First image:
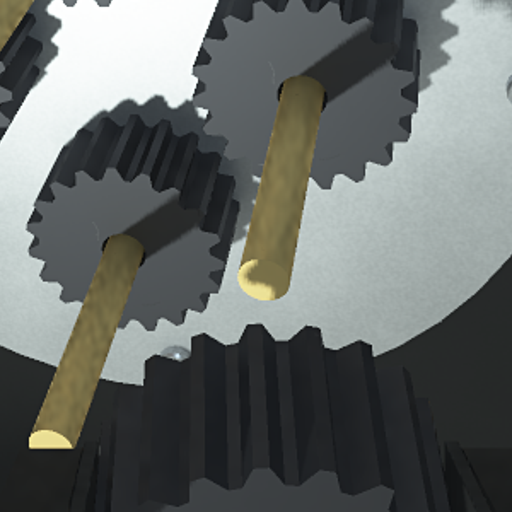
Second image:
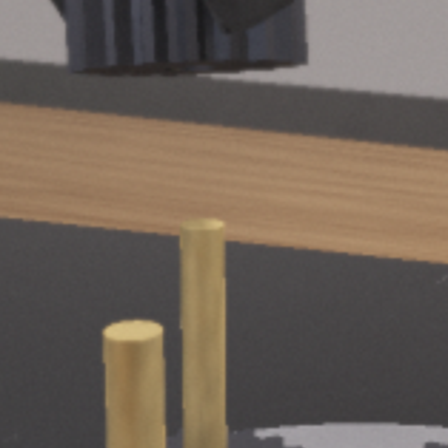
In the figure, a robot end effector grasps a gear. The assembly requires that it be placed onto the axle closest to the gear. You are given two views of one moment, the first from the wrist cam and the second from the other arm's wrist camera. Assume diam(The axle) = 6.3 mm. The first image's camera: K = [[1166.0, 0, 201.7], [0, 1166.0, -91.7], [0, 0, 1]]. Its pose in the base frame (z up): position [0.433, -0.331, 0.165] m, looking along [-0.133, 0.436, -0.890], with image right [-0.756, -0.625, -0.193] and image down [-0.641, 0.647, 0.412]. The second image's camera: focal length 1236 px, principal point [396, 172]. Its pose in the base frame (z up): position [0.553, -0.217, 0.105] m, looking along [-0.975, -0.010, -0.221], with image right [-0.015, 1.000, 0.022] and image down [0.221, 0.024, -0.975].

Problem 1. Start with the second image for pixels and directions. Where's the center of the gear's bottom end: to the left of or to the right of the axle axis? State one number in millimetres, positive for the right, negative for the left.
-1.4

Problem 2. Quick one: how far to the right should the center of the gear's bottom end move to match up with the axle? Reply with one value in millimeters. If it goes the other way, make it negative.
1.4

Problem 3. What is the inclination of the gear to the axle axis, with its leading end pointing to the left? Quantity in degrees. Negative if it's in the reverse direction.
-2

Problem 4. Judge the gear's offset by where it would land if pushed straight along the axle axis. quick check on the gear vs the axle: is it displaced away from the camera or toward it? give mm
away from the camera, 3.5 mm

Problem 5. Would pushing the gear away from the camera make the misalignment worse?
Yes

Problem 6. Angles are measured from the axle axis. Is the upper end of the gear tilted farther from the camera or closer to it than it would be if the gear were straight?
farther

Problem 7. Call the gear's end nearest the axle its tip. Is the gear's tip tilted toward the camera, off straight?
Yes.
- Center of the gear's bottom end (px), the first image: [267, 441]
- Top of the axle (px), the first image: [263, 280]
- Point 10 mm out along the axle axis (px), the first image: [250, 342]
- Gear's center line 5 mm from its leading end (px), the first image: [270, 485]
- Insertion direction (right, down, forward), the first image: [0.19, -0.41, 0.89]
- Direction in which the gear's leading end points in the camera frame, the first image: [0.00, -0.48, 0.88]
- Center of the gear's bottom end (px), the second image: [189, 68]
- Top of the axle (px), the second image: [202, 224]
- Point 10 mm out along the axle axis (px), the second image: [201, 157]
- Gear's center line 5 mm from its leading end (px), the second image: [188, 34]
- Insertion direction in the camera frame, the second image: [-0.02, 0.98, 0.22]
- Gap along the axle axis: 22.4 mm
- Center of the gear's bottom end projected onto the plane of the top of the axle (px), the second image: [192, 218]
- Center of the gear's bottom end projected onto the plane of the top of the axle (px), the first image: [294, 287]

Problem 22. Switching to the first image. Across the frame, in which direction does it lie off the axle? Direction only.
right

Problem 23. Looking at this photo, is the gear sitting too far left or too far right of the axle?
It's sitting too far right.
